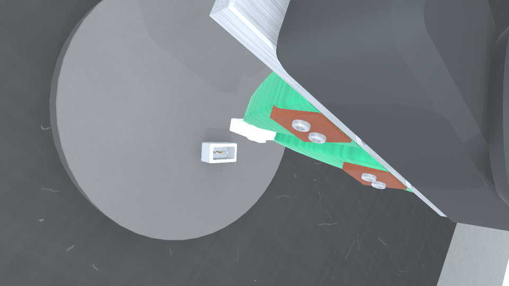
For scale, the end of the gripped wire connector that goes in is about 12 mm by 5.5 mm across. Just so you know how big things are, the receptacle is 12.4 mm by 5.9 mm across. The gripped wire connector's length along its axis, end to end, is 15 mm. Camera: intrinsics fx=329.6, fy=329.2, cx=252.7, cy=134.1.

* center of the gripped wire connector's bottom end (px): (240, 124)
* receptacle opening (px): (224, 153)
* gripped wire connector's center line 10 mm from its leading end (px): (255, 130)
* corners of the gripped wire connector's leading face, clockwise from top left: (230, 118), (251, 118), (249, 130), (229, 130)
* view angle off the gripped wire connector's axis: 43°
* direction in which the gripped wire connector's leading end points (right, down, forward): [-0.67, -0.24, 0.70]

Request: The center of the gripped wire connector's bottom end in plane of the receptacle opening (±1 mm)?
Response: no
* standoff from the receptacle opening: 10.2 mm
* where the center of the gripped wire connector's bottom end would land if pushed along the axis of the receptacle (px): (226, 123)
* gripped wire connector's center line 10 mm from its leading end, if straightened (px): (255, 125)

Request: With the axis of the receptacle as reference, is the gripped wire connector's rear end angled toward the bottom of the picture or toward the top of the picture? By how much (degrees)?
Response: 10° down

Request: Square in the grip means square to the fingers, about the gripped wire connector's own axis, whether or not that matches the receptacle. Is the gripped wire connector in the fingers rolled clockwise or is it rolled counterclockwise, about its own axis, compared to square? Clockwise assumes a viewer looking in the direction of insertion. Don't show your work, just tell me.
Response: counterclockwise

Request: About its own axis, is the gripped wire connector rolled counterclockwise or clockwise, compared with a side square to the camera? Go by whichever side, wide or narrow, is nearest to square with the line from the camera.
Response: counterclockwise
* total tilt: 10°
